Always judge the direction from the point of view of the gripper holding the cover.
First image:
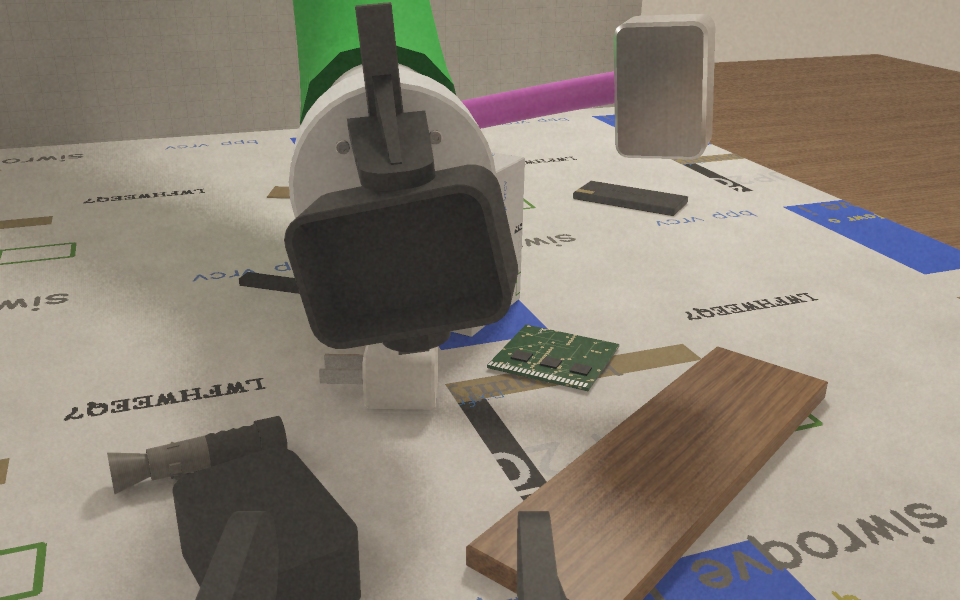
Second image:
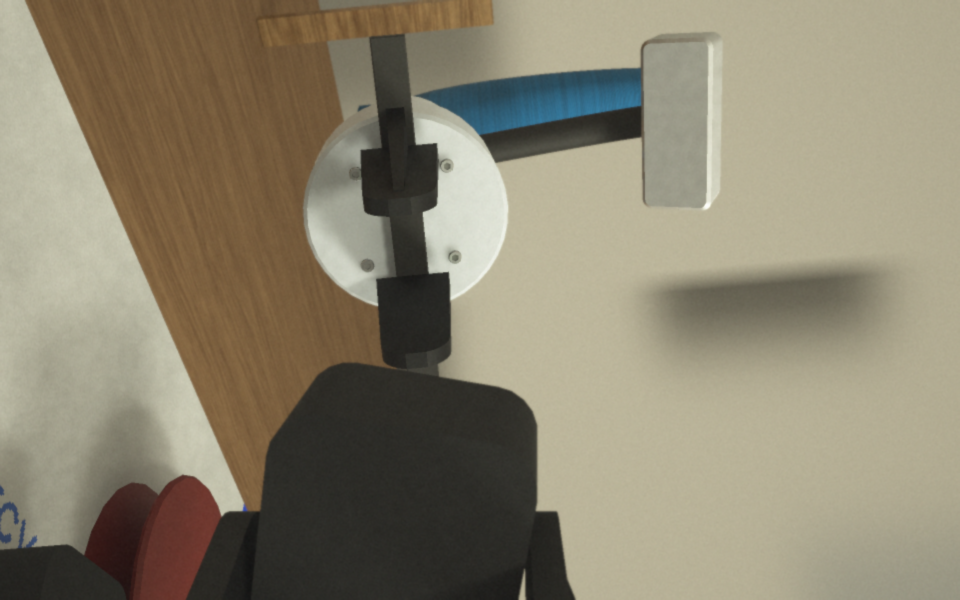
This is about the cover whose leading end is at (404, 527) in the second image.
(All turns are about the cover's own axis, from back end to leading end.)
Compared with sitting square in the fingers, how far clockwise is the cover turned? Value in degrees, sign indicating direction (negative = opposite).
9
